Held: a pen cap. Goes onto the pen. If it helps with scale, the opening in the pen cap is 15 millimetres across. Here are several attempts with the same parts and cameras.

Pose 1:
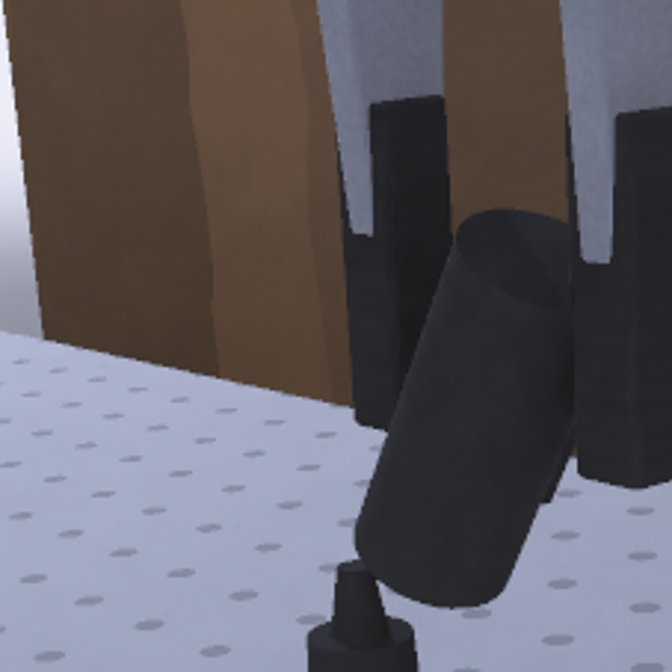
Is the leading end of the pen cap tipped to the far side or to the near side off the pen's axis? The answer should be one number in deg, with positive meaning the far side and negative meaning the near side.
23
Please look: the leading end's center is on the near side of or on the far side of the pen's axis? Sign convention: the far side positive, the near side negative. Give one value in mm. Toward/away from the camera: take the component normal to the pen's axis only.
-13
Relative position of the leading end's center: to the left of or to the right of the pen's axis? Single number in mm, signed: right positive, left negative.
9
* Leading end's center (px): (431, 554)
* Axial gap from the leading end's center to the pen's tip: 5 mm

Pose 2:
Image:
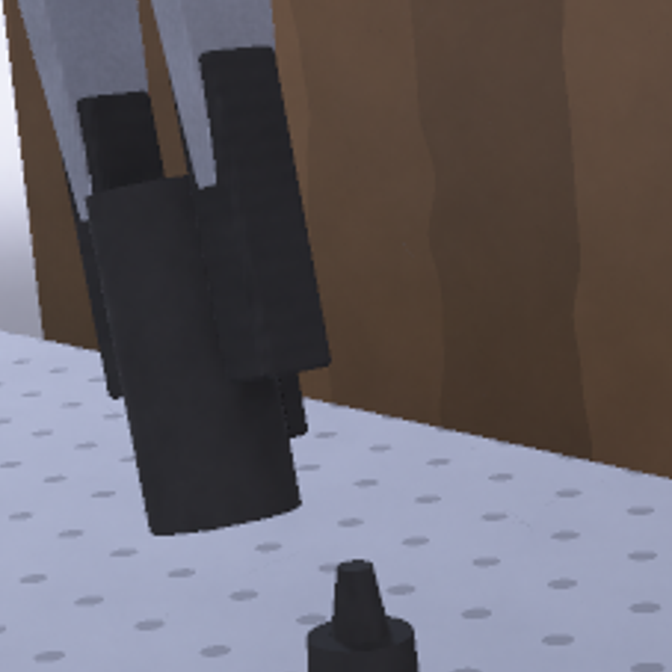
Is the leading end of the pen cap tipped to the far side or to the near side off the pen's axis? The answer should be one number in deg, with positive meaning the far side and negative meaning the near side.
-10
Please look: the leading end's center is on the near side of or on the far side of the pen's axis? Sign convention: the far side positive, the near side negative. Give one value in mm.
2
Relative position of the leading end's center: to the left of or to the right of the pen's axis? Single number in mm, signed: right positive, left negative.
-14
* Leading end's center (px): (226, 519)
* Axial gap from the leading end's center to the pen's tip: 6 mm

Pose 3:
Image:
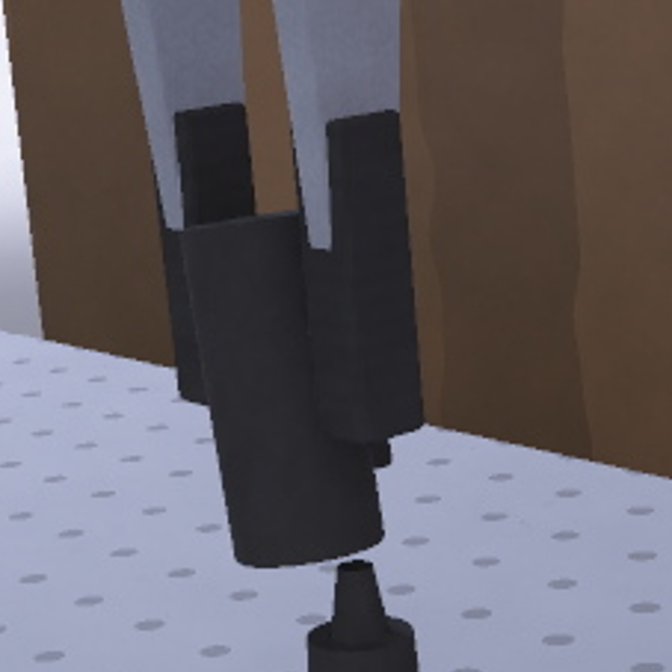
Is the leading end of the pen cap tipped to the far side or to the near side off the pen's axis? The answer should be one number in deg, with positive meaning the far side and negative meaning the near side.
-6
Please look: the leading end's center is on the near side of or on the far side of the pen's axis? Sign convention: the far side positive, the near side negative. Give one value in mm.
4
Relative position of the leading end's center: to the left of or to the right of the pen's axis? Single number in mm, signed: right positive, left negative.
-5
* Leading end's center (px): (310, 549)
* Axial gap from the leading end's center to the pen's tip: 1 mm

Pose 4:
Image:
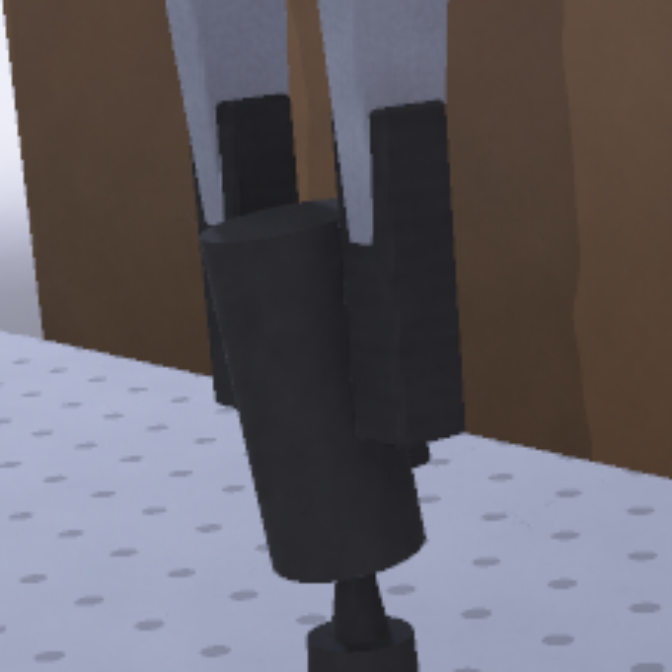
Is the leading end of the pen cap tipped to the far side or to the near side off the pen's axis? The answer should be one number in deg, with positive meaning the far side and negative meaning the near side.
2
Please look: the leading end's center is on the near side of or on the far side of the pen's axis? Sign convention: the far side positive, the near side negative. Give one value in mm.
-3
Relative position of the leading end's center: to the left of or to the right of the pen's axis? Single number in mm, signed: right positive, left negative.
0
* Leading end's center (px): (349, 553)
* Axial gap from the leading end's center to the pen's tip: 3 mm

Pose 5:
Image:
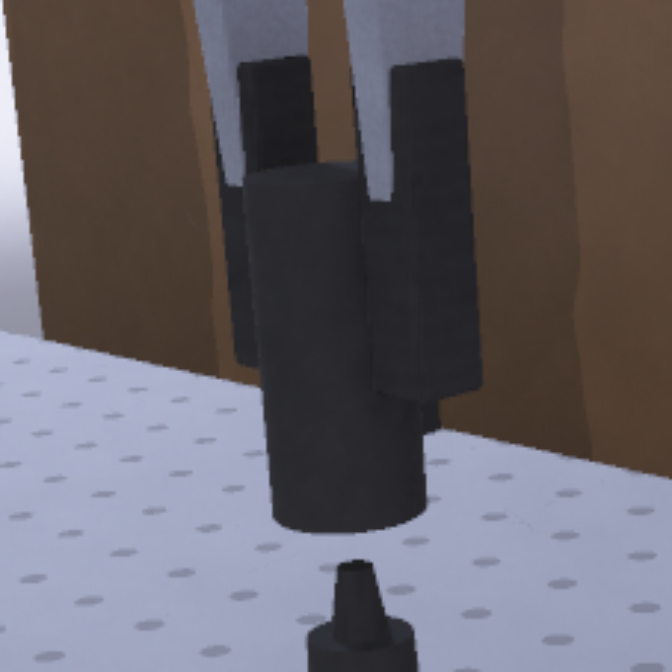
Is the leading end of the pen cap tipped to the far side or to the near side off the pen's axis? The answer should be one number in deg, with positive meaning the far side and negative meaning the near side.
0
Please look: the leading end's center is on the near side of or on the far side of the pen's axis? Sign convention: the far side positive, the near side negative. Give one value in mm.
0
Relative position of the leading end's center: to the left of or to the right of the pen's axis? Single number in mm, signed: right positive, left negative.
0
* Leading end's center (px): (350, 512)
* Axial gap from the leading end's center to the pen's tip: 6 mm

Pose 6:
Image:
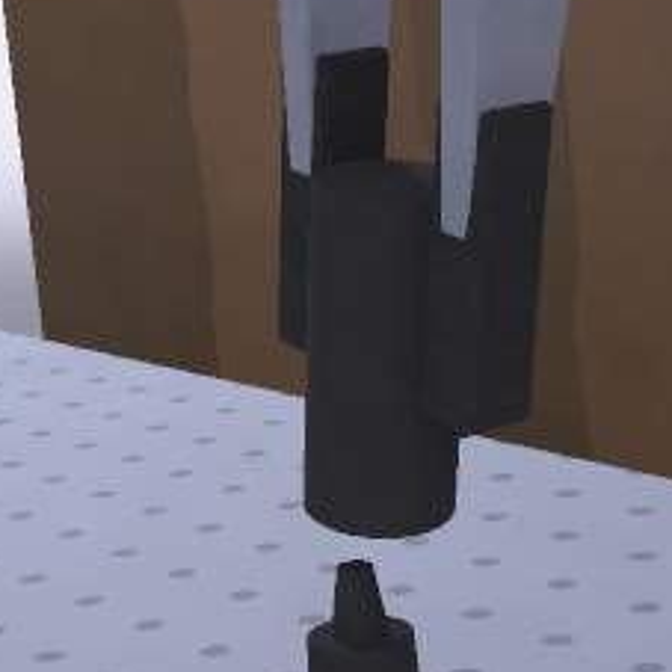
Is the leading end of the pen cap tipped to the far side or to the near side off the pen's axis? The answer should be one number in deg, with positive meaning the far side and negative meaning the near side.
9
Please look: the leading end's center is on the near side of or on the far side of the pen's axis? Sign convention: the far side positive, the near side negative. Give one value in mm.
4
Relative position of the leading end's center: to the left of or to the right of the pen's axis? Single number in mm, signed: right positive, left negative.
3
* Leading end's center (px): (378, 506)
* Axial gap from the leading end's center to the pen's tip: 6 mm
